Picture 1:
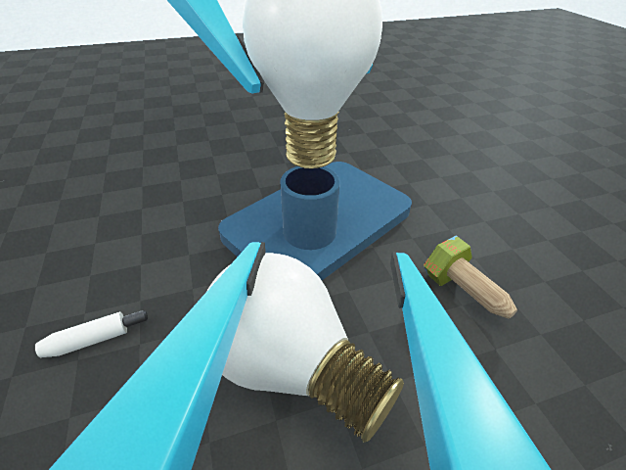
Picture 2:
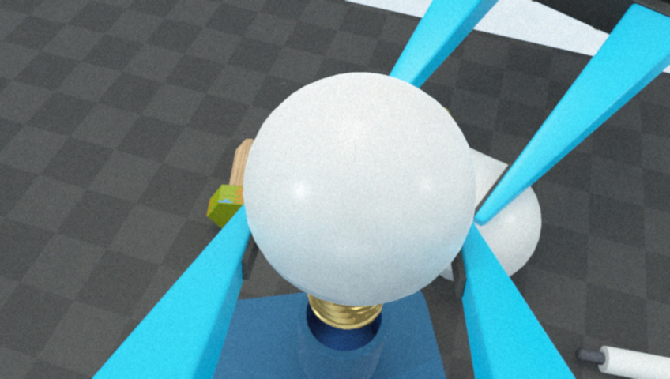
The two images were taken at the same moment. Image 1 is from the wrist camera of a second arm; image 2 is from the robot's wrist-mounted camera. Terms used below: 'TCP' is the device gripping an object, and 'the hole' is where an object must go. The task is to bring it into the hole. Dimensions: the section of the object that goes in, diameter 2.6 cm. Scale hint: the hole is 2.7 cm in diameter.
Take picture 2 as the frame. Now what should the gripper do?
It's lined up and straight, so slide it straight in.
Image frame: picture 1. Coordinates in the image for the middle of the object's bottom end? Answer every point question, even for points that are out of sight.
(310, 156)
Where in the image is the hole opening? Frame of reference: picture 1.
(310, 180)
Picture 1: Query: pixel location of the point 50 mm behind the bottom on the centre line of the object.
(312, 53)
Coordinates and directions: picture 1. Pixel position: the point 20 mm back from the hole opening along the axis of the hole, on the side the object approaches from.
(310, 147)
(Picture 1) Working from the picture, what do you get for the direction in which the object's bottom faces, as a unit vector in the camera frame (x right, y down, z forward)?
[-0.01, 0.73, 0.68]
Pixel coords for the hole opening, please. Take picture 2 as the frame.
(343, 313)
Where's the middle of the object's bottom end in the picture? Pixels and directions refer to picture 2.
(345, 294)
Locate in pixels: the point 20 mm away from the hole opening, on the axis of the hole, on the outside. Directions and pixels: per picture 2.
(347, 288)
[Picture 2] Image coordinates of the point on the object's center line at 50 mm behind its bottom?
(356, 209)
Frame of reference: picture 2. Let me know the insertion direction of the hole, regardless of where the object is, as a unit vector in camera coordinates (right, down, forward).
[-0.04, 0.59, 0.81]
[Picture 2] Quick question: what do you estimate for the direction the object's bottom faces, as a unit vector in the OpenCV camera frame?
[-0.04, 0.59, 0.81]
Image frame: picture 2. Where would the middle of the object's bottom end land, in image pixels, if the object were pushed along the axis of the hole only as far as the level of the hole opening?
(343, 313)
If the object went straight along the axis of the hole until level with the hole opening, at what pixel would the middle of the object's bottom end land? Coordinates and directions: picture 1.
(310, 180)
